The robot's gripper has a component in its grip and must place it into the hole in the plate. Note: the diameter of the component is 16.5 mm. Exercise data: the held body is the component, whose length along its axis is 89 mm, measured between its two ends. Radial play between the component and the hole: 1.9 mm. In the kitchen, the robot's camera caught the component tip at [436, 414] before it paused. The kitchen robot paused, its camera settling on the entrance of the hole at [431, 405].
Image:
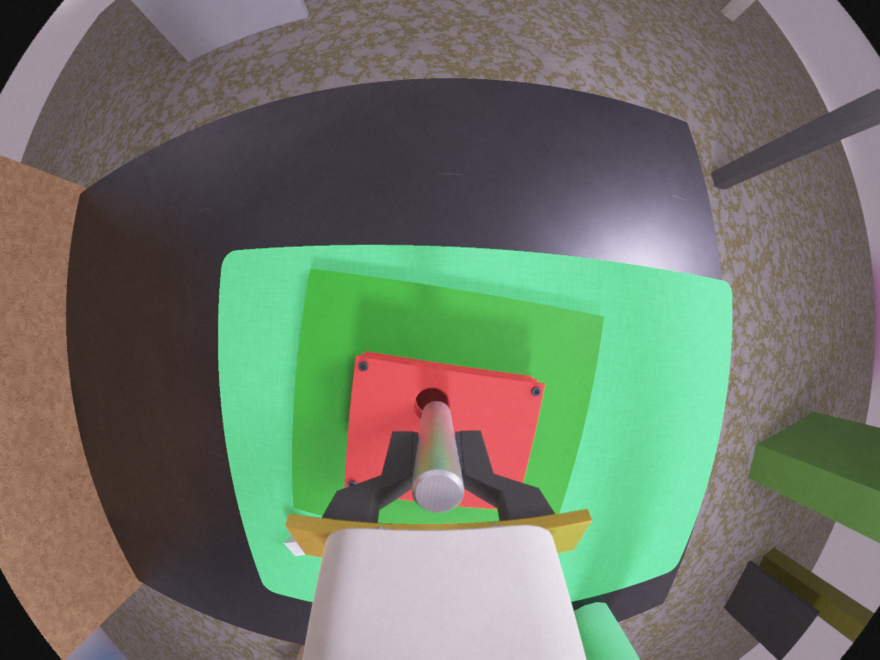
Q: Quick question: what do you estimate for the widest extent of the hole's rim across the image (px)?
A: 34

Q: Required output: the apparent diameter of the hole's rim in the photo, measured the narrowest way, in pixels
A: 33

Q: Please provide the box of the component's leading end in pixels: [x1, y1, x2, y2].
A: [424, 402, 448, 425]

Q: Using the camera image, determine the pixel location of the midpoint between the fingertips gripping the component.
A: [436, 438]

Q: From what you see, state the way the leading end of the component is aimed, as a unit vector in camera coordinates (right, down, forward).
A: [-0.05, -0.03, 1.00]

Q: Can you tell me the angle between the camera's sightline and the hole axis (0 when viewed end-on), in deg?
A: 15

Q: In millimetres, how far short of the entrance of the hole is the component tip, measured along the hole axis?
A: Can't tell exactly when looking along the axis: probably 2 to 22 mm. A side view would help.

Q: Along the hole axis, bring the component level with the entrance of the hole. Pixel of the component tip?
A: [436, 411]

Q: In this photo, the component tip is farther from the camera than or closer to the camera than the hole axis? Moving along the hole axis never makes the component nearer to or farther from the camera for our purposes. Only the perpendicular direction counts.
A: farther

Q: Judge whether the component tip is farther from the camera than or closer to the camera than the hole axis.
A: farther

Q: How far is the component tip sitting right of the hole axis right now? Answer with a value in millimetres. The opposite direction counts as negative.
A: 3.0

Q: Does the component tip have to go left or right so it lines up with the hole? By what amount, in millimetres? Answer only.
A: 3.0 mm left
